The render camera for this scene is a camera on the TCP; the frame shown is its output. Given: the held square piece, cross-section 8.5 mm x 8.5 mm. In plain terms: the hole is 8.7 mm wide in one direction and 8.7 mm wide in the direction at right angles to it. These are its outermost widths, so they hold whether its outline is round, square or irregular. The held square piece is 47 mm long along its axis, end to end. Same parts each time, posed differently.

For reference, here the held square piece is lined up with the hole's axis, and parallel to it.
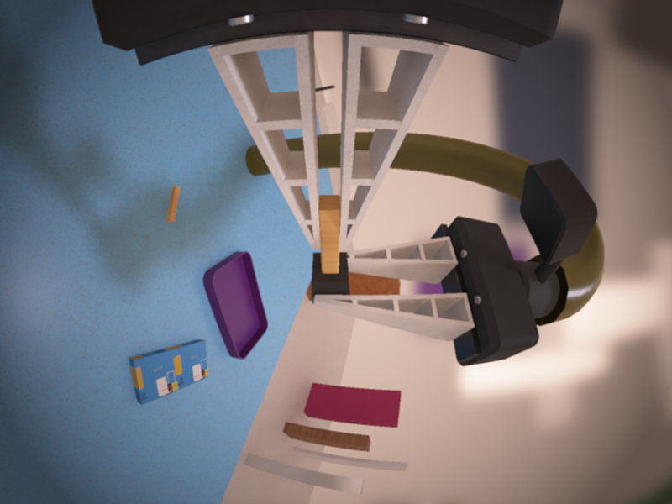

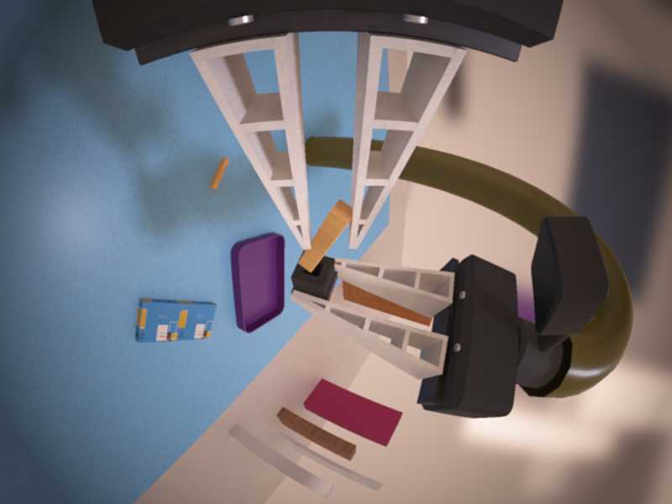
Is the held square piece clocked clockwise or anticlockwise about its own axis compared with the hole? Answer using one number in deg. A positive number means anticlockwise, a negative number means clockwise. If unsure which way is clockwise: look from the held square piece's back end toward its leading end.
-11
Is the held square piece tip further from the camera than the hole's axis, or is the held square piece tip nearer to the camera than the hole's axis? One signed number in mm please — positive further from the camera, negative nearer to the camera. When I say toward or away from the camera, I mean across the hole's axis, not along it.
1.2
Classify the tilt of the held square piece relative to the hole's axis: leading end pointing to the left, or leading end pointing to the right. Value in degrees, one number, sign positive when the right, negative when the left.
-20
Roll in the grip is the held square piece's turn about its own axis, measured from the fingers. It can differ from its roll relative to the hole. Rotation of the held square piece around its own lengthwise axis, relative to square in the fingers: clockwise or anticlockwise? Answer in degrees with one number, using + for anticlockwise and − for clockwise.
-31
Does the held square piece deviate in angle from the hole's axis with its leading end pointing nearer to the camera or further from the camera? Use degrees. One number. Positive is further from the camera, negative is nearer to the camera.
9

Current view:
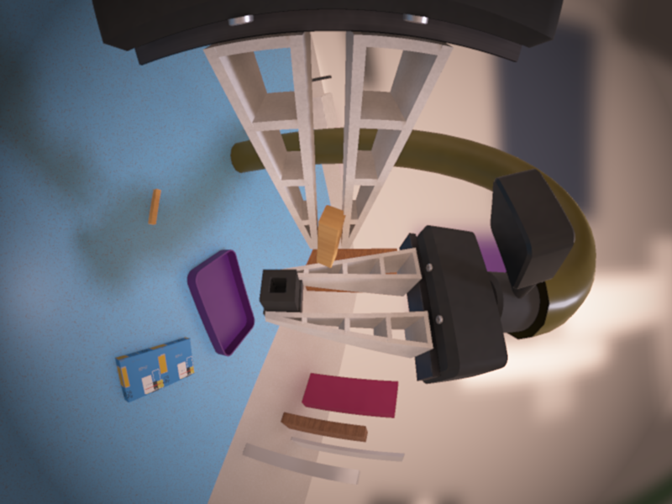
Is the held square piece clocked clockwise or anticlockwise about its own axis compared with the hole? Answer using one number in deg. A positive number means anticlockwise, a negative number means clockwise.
-22
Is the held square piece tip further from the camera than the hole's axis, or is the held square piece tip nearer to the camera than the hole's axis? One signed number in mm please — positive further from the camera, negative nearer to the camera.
8.8
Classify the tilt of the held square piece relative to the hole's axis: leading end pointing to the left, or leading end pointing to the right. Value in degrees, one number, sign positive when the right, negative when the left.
-1
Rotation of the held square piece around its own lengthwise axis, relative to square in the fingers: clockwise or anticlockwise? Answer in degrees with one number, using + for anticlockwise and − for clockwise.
-22
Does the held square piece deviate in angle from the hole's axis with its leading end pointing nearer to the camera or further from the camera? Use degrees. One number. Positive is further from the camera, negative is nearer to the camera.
13
